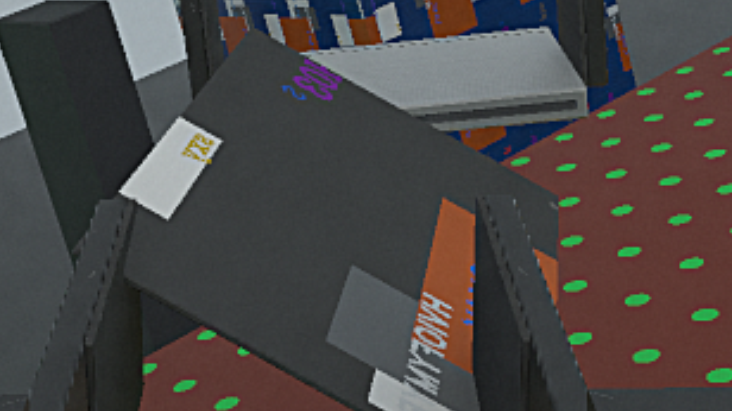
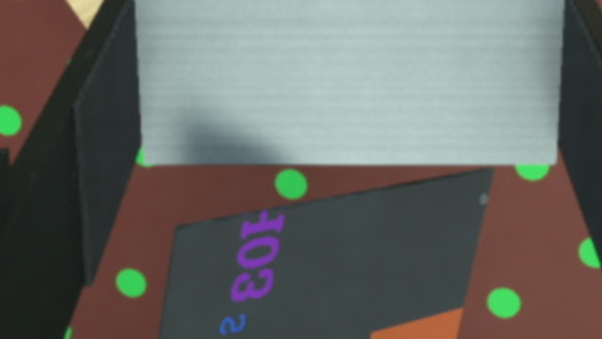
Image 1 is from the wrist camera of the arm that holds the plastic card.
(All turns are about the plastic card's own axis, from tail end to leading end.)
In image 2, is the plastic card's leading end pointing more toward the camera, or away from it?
toward

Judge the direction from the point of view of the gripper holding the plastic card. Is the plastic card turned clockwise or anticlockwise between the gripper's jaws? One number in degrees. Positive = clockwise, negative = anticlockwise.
28
